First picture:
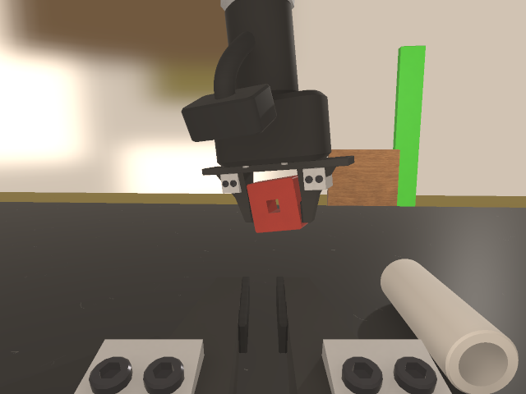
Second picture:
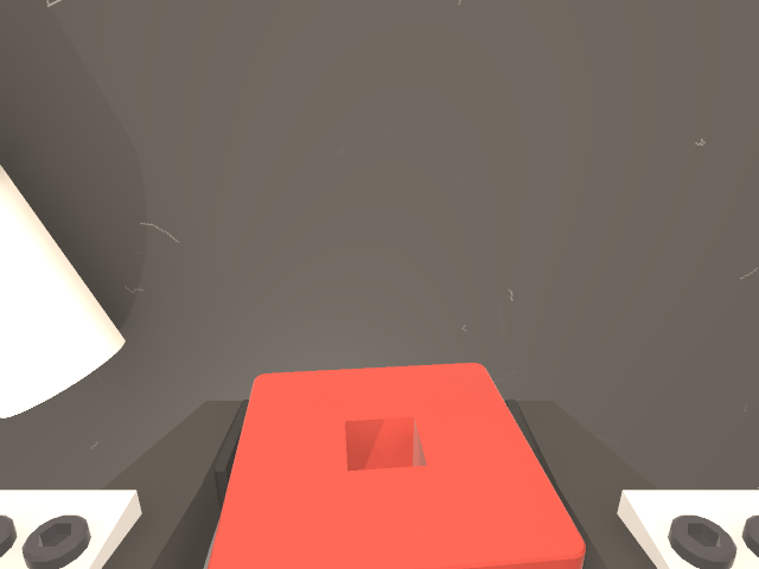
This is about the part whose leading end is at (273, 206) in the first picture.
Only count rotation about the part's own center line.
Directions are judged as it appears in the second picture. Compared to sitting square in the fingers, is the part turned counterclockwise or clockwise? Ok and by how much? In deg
6° counterclockwise
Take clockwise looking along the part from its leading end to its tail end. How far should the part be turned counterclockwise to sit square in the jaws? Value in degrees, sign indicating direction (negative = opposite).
-6
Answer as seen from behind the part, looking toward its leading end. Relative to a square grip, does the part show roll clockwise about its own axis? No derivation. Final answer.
Yes
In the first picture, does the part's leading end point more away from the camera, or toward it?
Toward
